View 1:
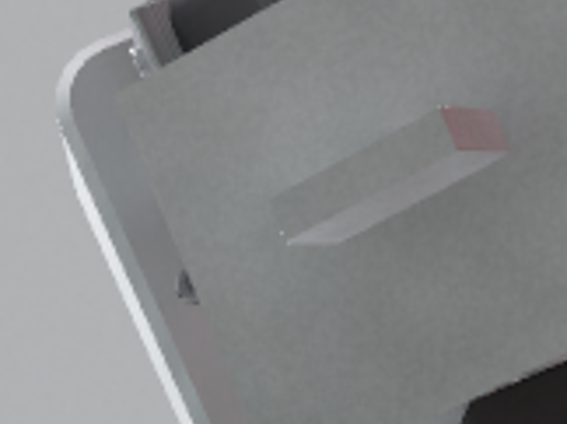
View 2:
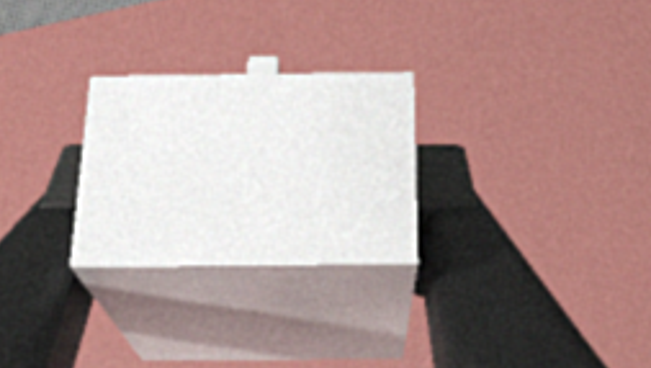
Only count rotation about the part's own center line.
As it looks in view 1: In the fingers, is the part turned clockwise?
Yes
